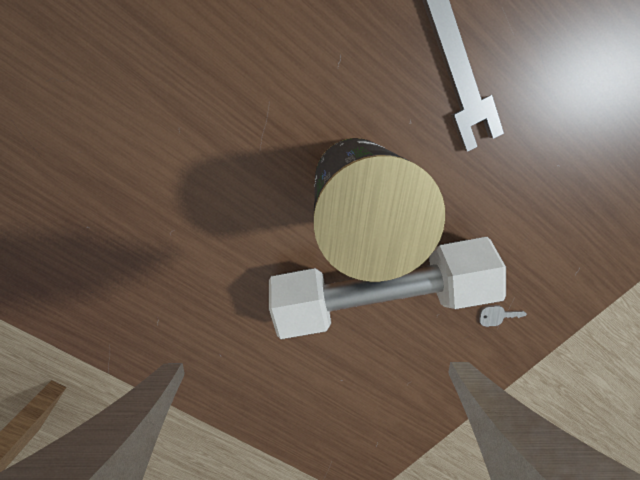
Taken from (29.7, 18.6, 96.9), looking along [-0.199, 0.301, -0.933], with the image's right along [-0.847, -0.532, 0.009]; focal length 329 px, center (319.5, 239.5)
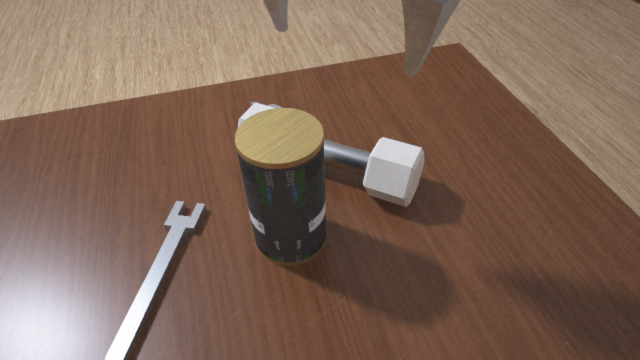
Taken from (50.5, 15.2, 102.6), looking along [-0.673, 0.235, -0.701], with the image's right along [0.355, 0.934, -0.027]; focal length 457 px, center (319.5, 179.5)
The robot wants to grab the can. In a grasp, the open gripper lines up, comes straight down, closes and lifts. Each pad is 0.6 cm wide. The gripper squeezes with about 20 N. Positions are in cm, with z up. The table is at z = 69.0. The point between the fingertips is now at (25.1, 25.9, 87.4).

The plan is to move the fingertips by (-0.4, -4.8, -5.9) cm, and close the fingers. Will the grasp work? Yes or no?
No

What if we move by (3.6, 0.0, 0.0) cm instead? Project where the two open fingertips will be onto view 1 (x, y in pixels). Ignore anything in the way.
(86, 324) and (370, 324)

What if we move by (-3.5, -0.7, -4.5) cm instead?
(288, 323) and (478, 322)

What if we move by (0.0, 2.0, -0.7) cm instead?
(169, 390) and (410, 389)

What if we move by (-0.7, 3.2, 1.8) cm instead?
(145, 478) and (425, 476)

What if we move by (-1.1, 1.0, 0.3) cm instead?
(197, 403) and (457, 401)
